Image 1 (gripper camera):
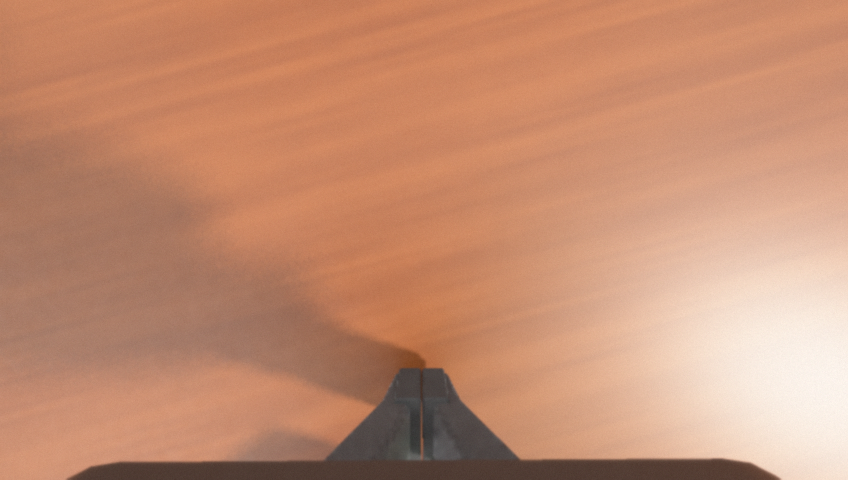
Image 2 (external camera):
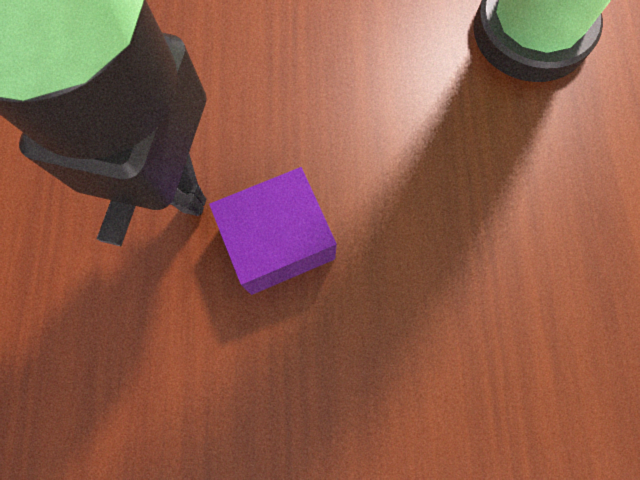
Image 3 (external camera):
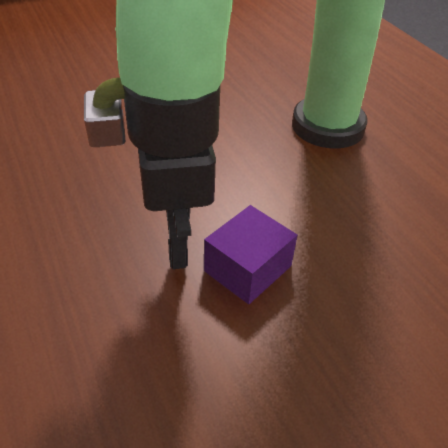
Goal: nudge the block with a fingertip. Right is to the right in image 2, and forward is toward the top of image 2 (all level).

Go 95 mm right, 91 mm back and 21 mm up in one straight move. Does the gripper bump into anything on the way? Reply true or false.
true
